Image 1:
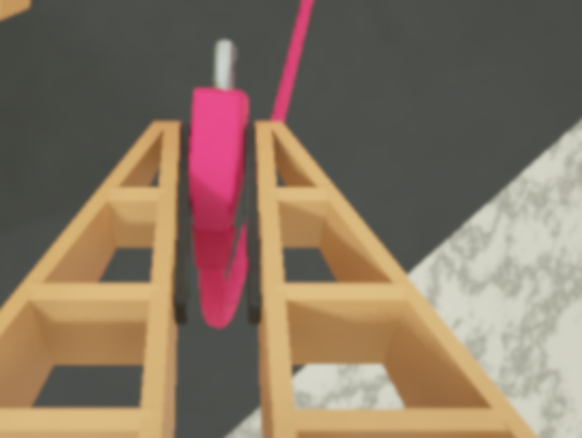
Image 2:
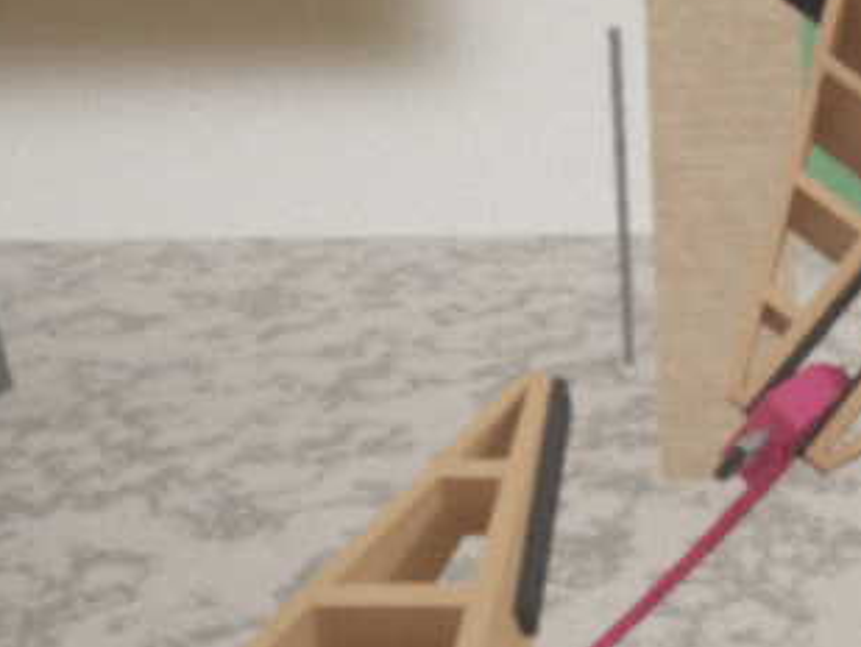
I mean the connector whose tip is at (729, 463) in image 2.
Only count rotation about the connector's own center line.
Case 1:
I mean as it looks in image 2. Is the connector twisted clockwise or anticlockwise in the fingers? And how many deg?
6° clockwise
